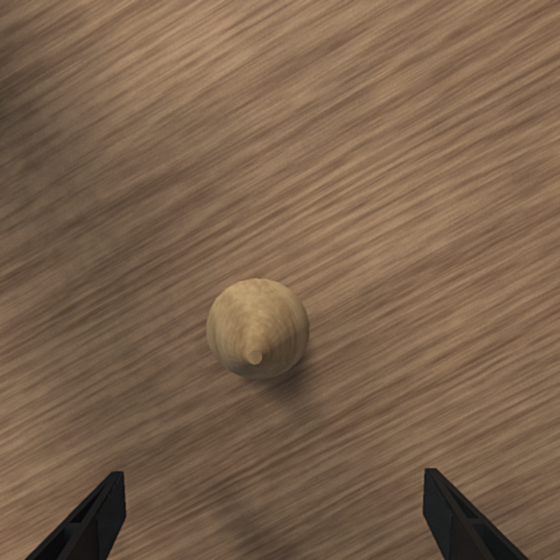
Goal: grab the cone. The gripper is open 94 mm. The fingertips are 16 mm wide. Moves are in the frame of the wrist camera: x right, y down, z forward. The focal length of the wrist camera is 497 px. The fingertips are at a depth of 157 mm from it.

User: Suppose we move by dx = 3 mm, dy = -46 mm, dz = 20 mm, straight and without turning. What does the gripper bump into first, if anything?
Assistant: Nothing

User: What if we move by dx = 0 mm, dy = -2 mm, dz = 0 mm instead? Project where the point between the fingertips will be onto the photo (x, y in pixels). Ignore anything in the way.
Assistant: (274, 487)
